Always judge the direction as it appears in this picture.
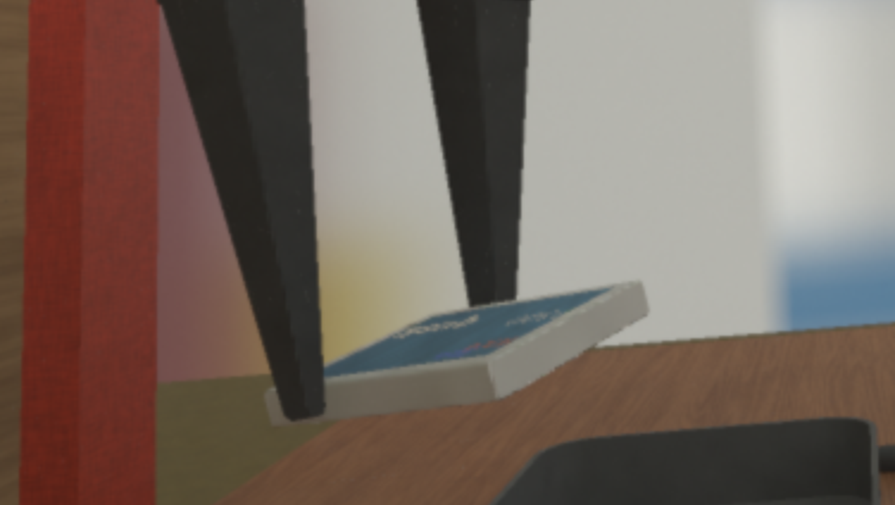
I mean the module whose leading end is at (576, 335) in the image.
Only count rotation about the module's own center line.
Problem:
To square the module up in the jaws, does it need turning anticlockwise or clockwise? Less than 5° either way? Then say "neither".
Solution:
clockwise
